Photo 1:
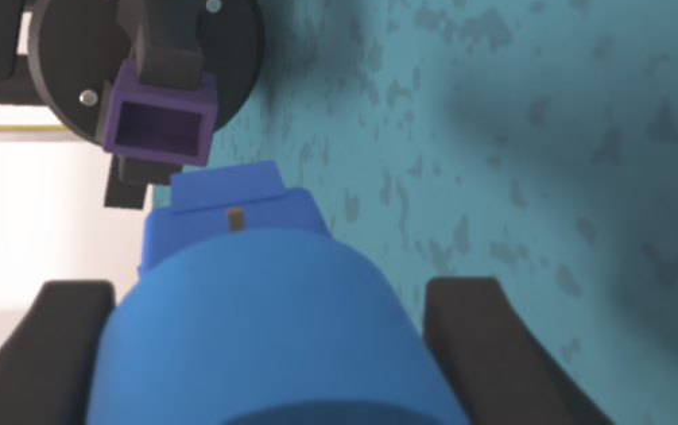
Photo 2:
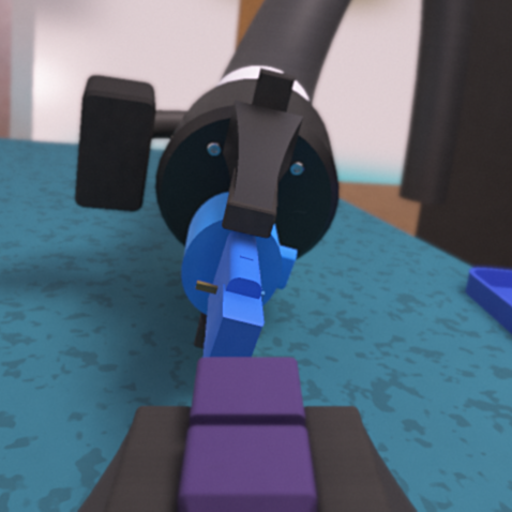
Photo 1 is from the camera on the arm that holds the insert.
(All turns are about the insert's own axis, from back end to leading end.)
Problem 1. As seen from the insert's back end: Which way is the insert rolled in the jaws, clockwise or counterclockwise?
Counterclockwise

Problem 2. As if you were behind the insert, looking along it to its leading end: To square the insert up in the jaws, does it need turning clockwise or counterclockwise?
Clockwise
